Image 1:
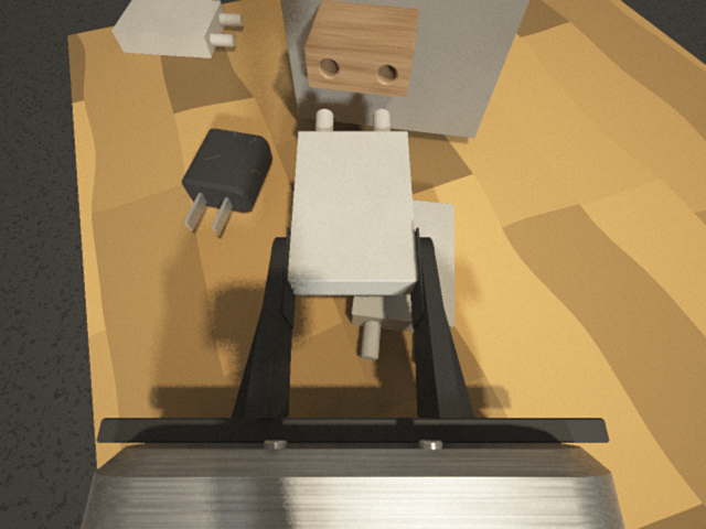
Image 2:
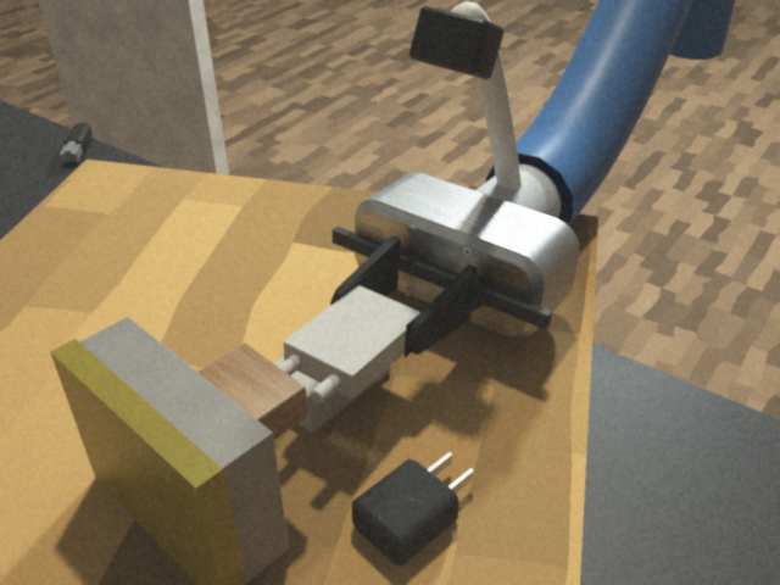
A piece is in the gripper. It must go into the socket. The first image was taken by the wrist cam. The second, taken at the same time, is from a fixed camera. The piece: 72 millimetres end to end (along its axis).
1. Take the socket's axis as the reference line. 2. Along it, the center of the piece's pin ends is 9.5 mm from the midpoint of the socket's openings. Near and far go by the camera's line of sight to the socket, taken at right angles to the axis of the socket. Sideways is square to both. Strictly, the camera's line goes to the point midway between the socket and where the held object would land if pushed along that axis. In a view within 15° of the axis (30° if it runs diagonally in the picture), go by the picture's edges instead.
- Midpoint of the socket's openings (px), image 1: [357, 72]
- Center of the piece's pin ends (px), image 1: [353, 114]
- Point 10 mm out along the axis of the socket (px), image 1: [353, 89]
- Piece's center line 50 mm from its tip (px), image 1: [353, 227]
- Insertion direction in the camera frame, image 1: [0.16, -0.88, 0.45]
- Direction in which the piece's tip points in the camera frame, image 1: [0.00, -0.92, 0.38]
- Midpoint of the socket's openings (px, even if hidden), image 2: [275, 379]
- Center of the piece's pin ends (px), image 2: [295, 387]
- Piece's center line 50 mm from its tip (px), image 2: [364, 331]
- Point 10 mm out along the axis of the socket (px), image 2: [294, 366]
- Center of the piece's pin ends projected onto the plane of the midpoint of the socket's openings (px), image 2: [278, 398]
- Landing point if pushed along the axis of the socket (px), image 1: [356, 98]
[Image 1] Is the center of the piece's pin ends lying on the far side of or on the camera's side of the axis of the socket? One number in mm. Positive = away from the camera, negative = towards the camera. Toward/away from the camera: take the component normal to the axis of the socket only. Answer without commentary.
11.3
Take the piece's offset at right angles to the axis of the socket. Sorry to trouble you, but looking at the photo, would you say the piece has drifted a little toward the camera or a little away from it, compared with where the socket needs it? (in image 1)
away
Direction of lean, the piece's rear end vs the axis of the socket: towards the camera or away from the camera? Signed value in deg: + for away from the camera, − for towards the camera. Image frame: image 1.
3
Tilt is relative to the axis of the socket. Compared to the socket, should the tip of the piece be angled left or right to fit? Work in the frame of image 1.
Right.
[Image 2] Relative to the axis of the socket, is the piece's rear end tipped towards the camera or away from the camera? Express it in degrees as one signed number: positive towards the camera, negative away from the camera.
-9
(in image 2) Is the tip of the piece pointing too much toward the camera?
Yes
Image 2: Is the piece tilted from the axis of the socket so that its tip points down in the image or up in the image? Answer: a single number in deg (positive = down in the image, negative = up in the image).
4
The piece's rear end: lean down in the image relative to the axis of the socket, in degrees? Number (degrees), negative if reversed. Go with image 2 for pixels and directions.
-4
